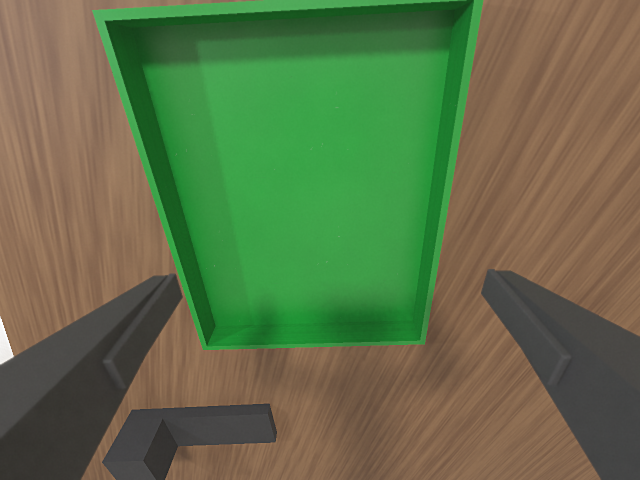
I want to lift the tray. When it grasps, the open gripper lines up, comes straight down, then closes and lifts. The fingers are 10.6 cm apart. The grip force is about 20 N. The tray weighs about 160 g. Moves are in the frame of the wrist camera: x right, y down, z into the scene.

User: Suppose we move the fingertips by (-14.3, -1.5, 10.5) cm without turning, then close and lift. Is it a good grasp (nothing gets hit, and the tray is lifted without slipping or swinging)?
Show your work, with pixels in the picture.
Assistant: Open fingertips: (45, 241) and (195, 239)
Their height above the table: 0.6 cm
Way in: clear.
The fingers overlap it by 1.9 cm from their tips.
Width at the pads: 0.3 cm
Once gripped, the pads press on it head-on.
Weight: about 160 g
Center of mass: (304, 209), 8.5 cm horizontally from the middle of where it's gripped
The pads can hold that.
Answer: Yes

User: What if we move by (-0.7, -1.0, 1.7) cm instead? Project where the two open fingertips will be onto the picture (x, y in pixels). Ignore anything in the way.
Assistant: (181, 255) and (441, 251)

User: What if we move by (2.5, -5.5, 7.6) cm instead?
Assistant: (279, 174) and (456, 171)

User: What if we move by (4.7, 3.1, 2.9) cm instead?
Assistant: (314, 344) and (553, 342)

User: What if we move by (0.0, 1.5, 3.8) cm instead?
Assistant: (216, 304) and (440, 301)

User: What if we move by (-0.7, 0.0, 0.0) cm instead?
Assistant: (160, 285) and (463, 281)

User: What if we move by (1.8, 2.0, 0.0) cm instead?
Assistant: (231, 342) and (535, 338)
